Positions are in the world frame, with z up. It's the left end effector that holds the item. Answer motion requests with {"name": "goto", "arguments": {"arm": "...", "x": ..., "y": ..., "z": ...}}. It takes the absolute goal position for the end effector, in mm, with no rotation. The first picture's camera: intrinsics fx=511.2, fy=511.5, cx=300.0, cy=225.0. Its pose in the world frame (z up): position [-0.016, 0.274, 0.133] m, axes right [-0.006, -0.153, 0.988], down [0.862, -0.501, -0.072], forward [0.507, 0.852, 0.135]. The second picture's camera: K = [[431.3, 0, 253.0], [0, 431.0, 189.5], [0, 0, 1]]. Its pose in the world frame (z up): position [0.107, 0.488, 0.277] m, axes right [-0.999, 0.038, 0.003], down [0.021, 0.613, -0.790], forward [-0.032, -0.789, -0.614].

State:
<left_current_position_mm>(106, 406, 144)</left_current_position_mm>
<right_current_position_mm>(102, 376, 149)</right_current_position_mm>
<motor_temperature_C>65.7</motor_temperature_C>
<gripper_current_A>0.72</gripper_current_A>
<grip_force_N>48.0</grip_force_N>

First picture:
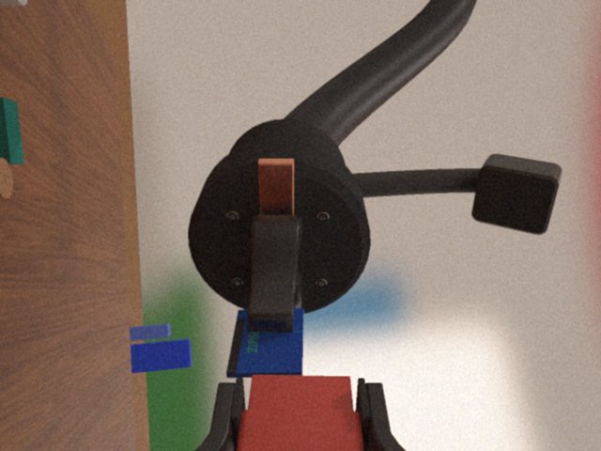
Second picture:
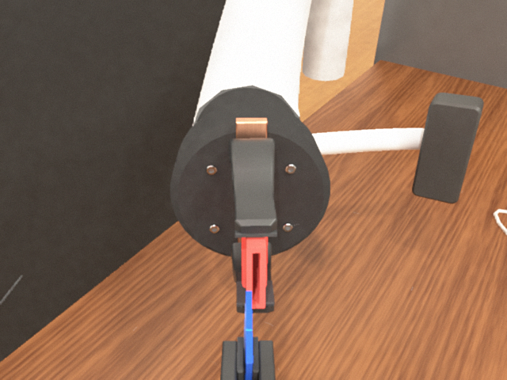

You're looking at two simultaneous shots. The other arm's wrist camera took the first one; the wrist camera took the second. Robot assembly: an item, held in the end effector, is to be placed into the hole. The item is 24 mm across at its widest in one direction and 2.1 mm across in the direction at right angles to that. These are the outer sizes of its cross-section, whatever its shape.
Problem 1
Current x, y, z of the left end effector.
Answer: (106, 406, 144)
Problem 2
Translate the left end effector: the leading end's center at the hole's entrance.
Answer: {"name": "goto", "arguments": {"arm": "left", "x": 102, "y": 398, "z": 154}}
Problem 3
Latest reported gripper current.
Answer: 0.72 A
